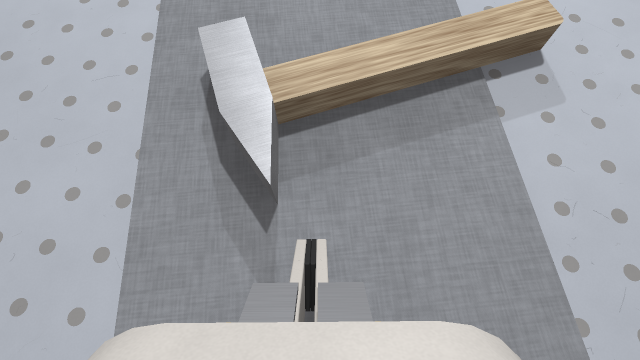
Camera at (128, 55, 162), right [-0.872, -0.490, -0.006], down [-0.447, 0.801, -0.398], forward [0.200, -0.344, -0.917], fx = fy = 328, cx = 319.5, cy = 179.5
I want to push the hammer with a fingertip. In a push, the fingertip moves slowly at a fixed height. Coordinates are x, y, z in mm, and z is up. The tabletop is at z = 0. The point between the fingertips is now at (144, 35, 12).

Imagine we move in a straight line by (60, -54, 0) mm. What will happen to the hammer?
It slides, and turns clockwise by about 10° (seen from above).

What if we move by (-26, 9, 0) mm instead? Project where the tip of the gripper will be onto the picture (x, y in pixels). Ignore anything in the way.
(354, 308)
